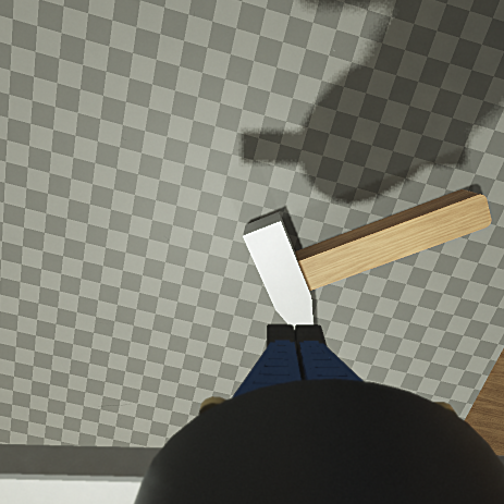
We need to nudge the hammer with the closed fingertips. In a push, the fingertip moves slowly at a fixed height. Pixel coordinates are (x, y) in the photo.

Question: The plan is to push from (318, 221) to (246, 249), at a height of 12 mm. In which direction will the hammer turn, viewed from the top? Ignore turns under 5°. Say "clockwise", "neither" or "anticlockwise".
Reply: anticlockwise

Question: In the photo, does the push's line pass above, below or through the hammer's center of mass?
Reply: Above it

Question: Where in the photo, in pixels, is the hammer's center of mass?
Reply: (291, 272)

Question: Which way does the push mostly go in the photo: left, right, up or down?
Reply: left
